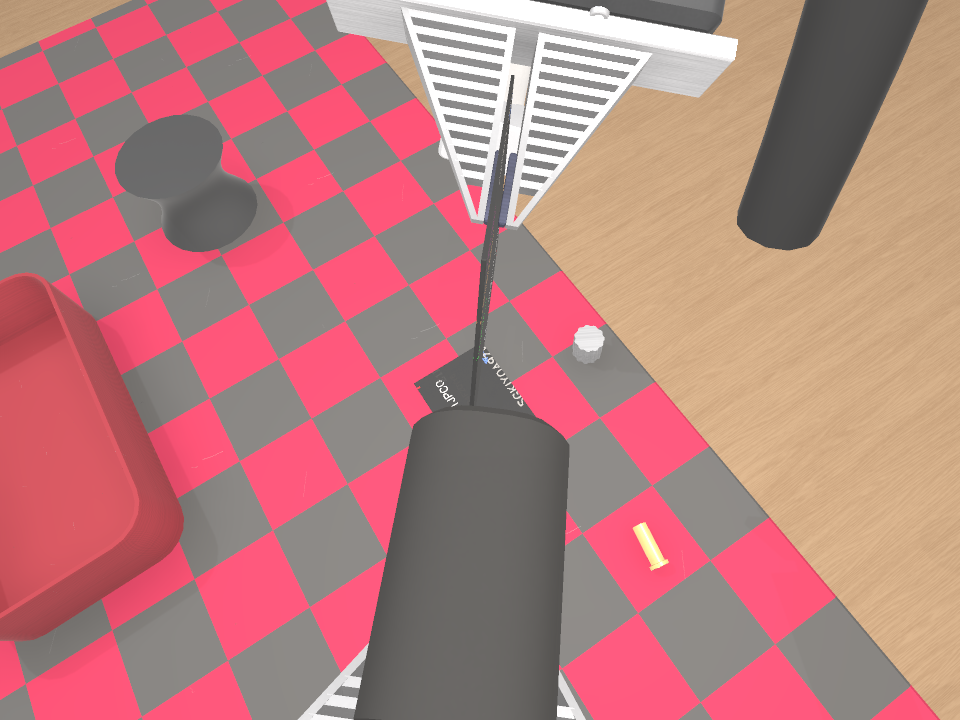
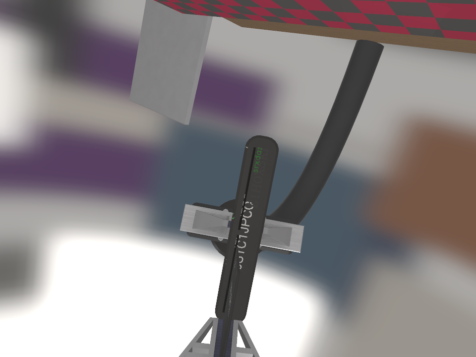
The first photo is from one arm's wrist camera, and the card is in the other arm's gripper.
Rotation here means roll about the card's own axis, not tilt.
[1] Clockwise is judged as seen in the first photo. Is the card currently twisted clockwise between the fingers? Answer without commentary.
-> no
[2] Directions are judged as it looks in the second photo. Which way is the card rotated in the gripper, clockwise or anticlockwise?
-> clockwise
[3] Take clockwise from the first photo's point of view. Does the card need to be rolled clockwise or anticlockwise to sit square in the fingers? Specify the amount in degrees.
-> clockwise, 4 degrees
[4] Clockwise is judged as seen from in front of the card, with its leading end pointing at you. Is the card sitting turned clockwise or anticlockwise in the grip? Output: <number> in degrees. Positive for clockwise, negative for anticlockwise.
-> -4
